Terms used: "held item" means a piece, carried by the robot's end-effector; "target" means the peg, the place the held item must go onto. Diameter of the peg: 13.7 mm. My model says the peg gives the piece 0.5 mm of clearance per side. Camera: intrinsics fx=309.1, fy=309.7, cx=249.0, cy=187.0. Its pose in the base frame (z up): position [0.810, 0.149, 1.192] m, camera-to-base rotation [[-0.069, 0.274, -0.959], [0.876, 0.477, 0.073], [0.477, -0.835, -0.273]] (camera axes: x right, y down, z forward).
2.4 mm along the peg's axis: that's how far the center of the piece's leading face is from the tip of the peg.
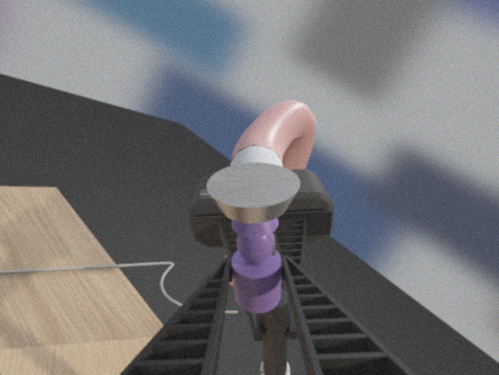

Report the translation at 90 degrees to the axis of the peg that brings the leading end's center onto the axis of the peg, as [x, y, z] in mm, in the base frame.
[-0.8, 7.2, 4.4]
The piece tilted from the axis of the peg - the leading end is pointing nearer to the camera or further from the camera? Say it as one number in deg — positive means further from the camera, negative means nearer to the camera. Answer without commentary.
1
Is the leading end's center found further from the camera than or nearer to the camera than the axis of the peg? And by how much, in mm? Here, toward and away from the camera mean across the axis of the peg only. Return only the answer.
0.6 mm nearer
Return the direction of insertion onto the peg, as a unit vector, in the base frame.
[-0.21, 0.49, -0.85]
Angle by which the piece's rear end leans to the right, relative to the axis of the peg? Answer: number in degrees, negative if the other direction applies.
0
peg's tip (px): x=274, y=296
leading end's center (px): x=257, y=294
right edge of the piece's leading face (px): x=280, y=294
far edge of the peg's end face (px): x=274, y=286
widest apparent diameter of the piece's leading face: 46 px
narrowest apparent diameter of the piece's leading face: 36 px
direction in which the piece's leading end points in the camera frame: [0.04, 0.87, 0.49]
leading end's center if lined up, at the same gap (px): x=274, y=293
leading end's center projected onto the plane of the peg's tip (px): x=257, y=297
